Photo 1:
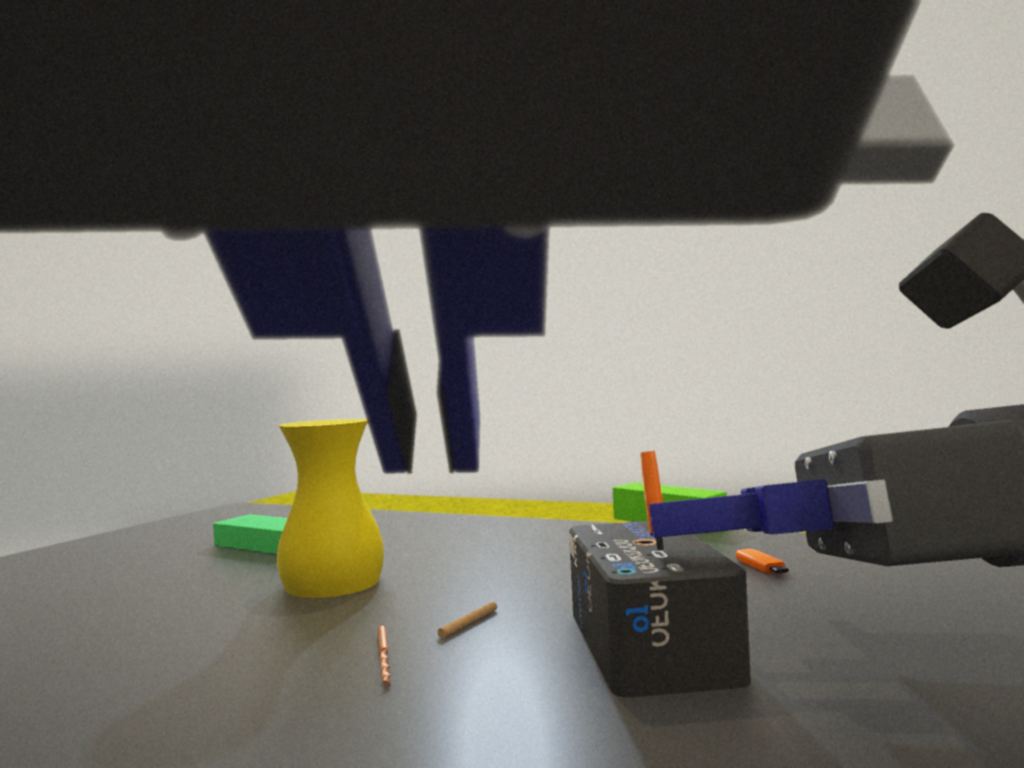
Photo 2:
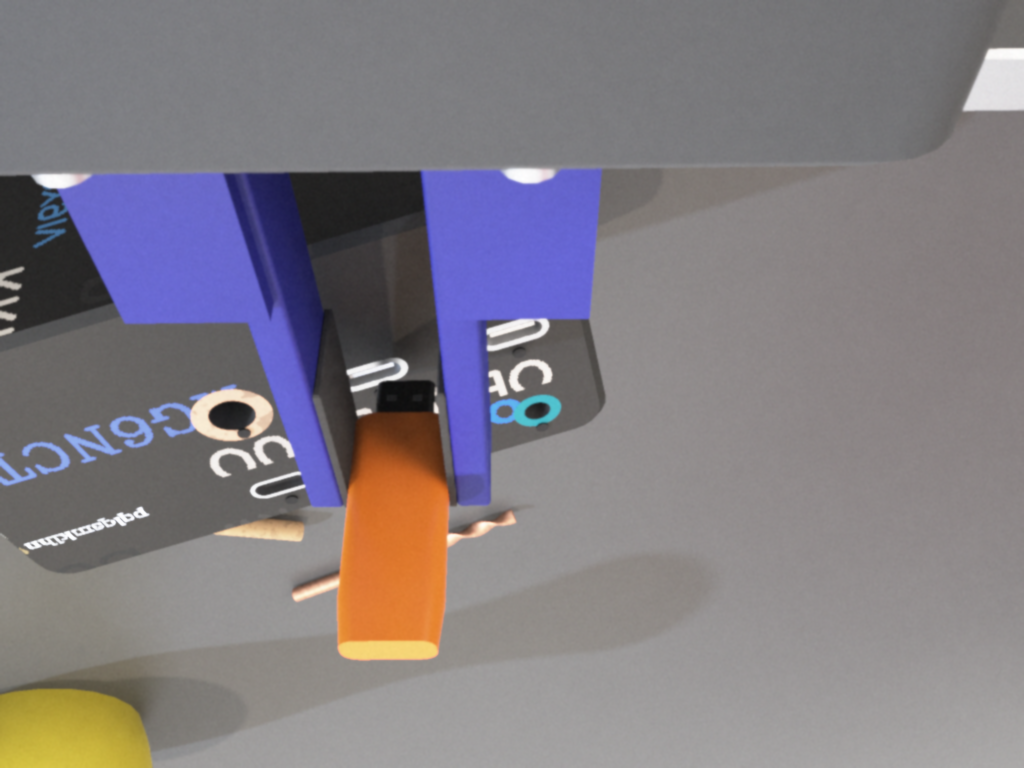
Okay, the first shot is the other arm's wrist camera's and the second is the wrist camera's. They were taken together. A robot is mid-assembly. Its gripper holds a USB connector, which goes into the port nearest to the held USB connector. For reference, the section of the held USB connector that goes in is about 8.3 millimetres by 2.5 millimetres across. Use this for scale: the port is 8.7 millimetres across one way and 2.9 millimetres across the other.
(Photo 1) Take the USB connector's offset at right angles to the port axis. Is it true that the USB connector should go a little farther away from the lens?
Yes
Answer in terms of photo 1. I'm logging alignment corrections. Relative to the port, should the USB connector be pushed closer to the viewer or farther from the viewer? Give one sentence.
It should be pushed farther from the viewer.
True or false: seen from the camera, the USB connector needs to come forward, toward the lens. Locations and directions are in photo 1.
False
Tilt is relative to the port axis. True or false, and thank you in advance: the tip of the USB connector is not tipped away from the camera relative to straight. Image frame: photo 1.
True
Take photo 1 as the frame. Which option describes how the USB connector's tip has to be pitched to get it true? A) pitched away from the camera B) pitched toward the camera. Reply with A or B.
A
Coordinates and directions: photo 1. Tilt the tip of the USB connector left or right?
Left
